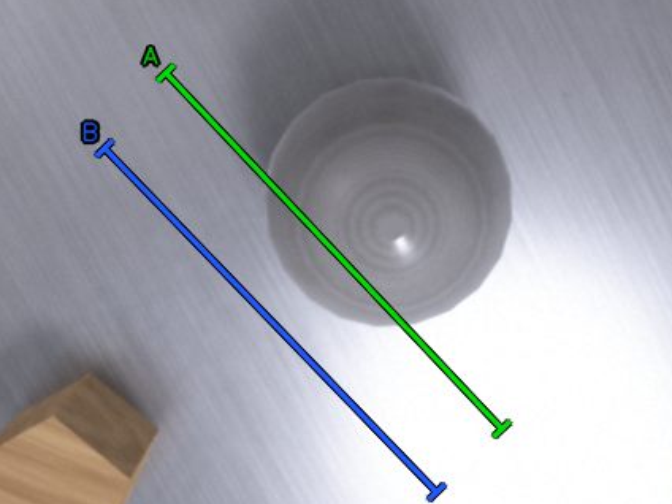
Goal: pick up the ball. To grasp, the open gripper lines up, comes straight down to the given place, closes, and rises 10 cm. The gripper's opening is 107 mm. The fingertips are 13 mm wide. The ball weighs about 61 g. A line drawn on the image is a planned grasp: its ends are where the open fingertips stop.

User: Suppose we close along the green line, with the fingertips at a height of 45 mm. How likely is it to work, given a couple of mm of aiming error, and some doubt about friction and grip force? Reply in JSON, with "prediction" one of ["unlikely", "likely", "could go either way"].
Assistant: {"prediction": "unlikely"}
